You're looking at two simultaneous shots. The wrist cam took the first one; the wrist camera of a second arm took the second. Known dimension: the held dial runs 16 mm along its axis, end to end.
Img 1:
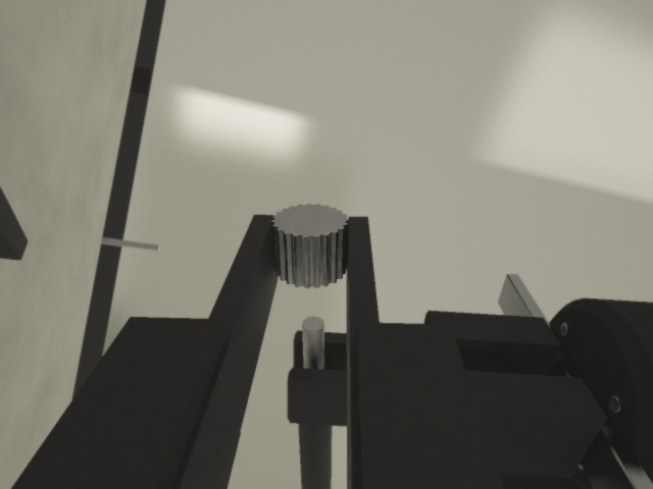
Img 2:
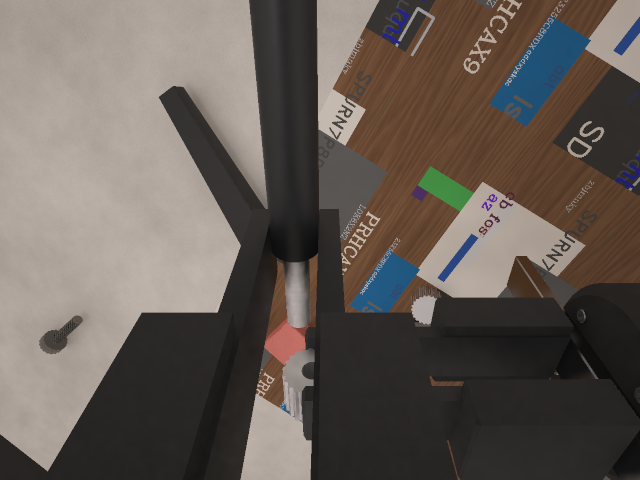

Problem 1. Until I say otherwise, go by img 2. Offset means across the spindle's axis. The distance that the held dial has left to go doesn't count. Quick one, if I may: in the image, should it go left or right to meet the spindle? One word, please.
left
